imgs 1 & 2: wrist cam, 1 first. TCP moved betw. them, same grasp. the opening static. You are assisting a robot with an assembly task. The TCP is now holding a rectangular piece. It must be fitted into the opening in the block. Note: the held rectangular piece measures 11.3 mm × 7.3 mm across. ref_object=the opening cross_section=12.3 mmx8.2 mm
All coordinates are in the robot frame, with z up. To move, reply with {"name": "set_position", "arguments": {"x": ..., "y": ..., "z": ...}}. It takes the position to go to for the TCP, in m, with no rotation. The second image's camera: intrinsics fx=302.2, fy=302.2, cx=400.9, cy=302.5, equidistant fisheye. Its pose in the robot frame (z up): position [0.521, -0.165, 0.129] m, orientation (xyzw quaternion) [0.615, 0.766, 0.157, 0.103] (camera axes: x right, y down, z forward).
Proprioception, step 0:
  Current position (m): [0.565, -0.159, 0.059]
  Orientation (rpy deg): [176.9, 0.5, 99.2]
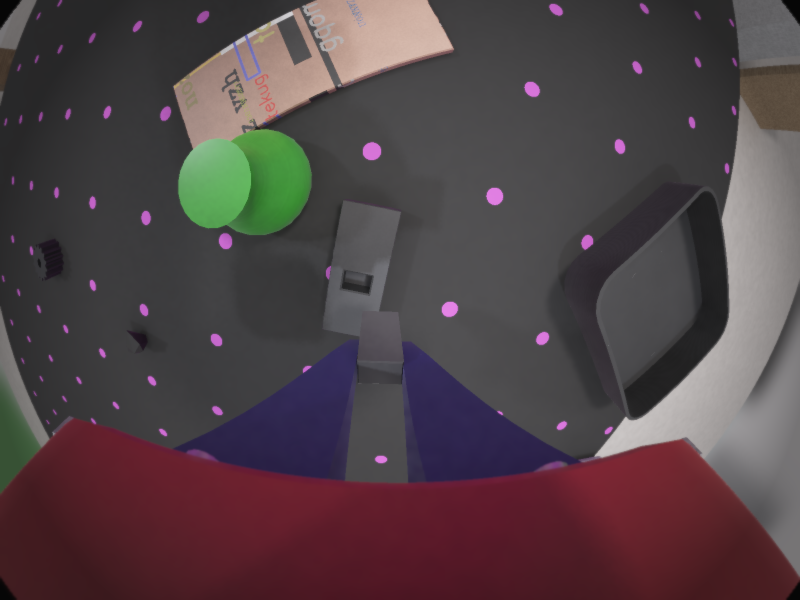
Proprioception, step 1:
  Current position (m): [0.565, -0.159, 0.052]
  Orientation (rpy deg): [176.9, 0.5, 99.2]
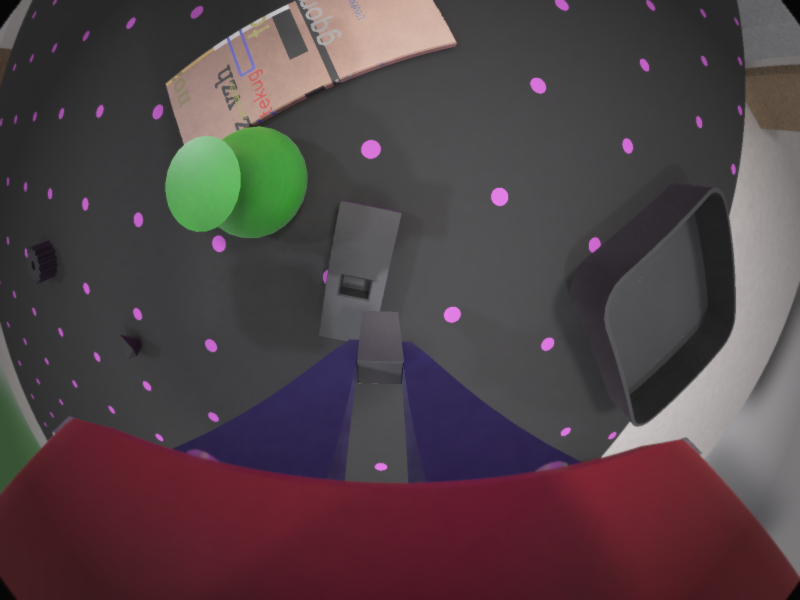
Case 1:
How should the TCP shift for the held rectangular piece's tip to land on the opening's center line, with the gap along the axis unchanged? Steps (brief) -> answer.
Now at [0.565, -0.159, 0.052]
Move by [0.000, -0.011, 0.000]
x: 0.565 + 0.000 = 0.565
y: -0.159 - 0.011 = -0.170
z: 0.052 + 0.000 = 0.052
So: {"name": "set_position", "arguments": {"x": 0.565, "y": -0.170, "z": 0.052}}
